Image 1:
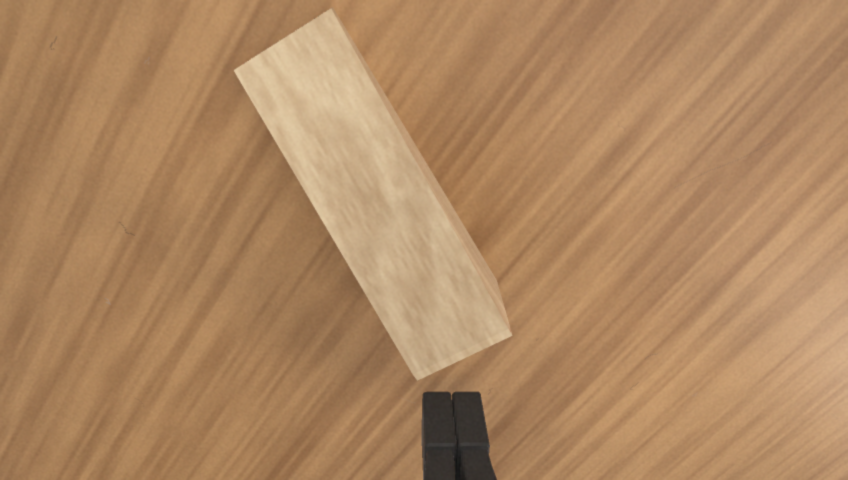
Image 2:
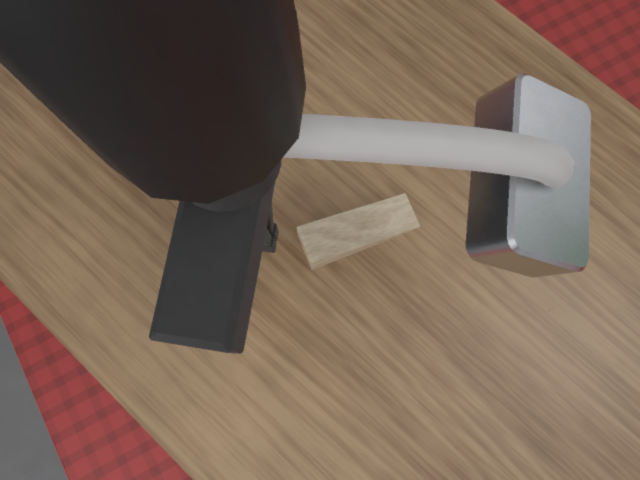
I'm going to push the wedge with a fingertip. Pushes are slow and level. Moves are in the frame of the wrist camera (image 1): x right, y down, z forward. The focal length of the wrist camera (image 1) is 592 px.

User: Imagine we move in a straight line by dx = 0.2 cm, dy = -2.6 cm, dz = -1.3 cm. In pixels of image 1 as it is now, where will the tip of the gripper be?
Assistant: [463, 317]

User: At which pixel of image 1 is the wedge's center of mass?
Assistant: [400, 231]

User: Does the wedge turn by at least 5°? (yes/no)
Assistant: yes
